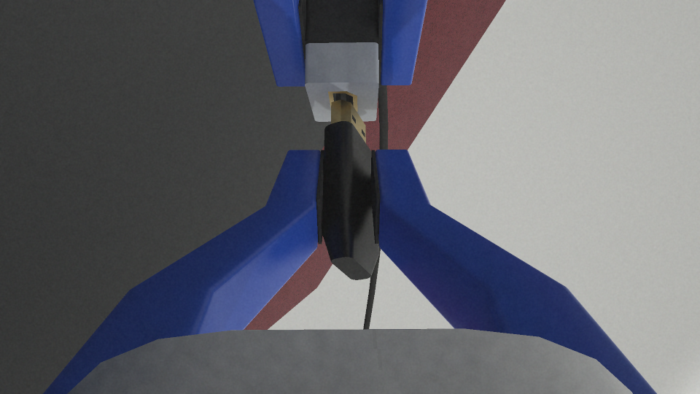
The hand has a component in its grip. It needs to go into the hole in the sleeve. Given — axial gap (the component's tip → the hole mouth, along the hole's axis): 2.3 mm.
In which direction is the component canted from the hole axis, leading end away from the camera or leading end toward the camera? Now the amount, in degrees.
20° away
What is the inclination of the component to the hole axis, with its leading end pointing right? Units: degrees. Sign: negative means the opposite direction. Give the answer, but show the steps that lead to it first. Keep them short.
Leading end at (350, 115)
30 mm back along its center line: (351, 215)
If it were straight, that would be at (350, 229)
The difference has a component of 0.5 px right
At about 4.14 px/mm, that's 0.5 / 4.14 = 0.1 mm
Its rear end leans asin(0.1 / 30) = 0° that way
Answer: 0
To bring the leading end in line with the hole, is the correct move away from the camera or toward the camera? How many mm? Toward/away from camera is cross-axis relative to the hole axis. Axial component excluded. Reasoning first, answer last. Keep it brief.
Leading end at (350, 115), hole at (343, 104)
Gap along the axis ≈ 2.3 mm
Pushed straight in, it lands at (350, 107)
Its miss has a component of 3.3 px away from the camera
Scale that way ≈ 1.41 px/mm
Offset = 3.3 / 1.41 = 2.3 mm
Answer: 2.3 mm toward
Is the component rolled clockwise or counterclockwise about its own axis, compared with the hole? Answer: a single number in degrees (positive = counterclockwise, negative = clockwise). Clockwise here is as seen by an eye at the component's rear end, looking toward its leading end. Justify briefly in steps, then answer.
Across its leading end, its midline runs from (342, 118) to (358, 113)
Matched to the hole, that would run from (341, 116) to (359, 115)
So it's rolled about 22° counterclockwise
Answer: 22
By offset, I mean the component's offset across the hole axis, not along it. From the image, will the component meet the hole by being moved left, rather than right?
Yes
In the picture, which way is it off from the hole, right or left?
right
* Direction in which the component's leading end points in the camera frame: [-0.01, -0.86, 0.52]
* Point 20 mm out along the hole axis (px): (343, 179)
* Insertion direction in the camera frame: [0.00, -0.98, 0.19]
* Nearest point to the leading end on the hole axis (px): (343, 112)
